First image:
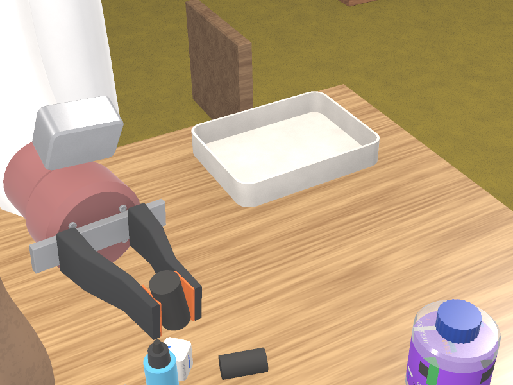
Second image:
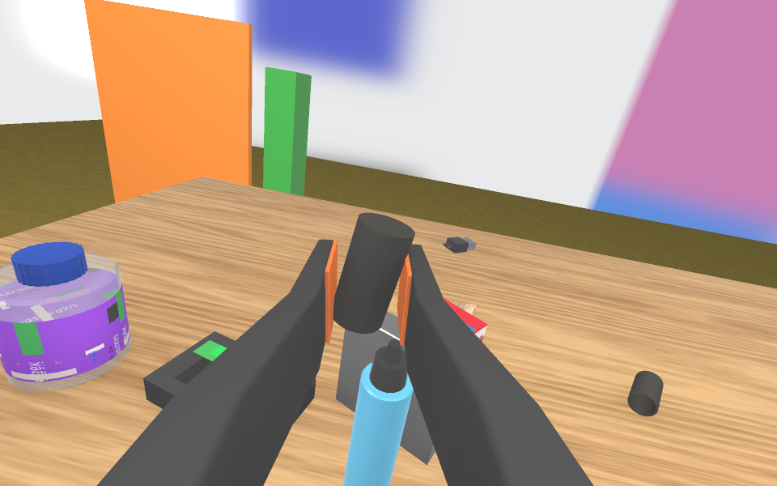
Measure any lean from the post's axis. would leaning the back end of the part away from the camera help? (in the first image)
yes
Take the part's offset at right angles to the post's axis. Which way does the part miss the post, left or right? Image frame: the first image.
right
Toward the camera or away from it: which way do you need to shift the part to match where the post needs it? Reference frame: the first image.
Toward
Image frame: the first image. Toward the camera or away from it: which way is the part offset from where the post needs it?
Away
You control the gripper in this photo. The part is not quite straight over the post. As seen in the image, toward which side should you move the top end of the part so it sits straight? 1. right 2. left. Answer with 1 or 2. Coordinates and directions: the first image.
1
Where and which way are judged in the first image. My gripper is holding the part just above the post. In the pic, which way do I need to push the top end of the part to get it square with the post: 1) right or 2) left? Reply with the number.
1
